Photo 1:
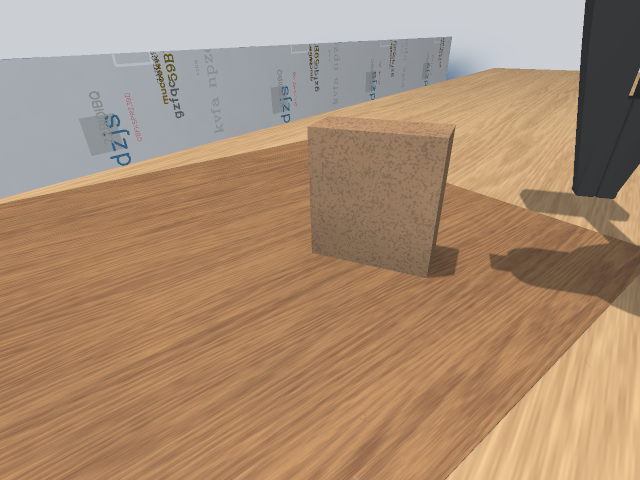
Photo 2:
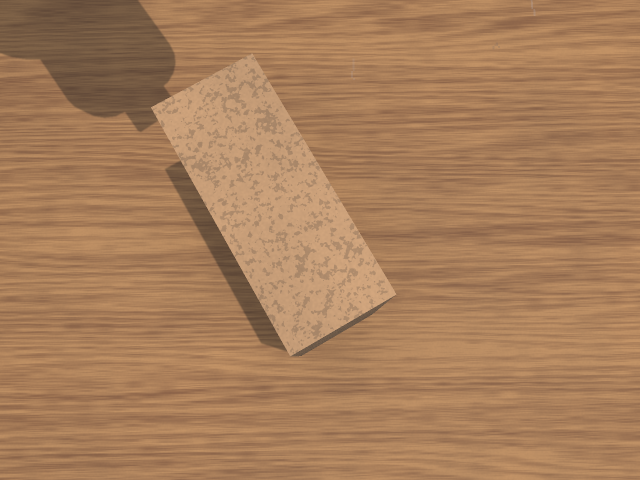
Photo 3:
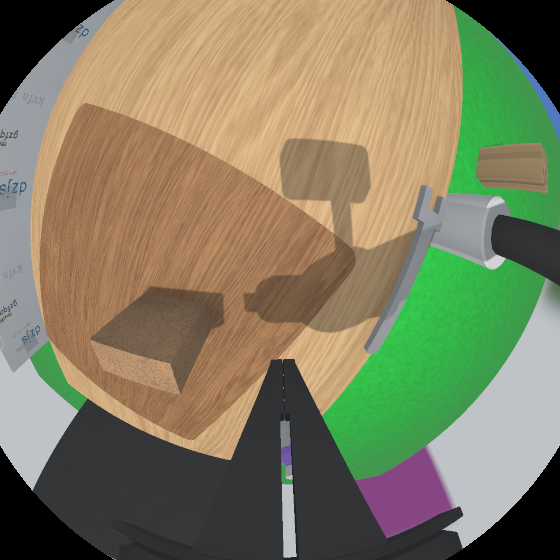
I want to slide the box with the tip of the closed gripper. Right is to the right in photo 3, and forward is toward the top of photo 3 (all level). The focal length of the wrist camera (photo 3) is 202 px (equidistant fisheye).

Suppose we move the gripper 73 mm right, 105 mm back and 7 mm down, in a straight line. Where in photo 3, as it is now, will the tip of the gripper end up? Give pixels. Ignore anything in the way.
[349, 421]

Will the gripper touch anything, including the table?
No

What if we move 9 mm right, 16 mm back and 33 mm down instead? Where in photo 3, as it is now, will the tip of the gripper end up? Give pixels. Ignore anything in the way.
[291, 350]

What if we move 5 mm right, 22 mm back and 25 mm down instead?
[288, 361]

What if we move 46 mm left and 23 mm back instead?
[221, 383]

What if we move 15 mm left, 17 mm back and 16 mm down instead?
[263, 364]
